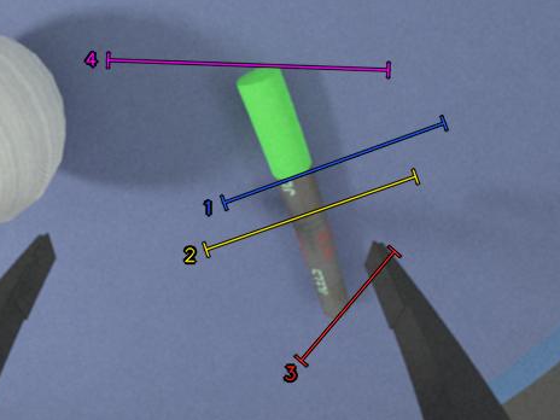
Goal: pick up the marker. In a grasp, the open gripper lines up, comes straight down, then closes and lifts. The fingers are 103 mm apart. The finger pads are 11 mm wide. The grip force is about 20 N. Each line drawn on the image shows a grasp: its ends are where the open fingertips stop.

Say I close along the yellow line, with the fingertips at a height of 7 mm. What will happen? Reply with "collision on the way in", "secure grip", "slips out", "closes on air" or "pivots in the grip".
secure grip
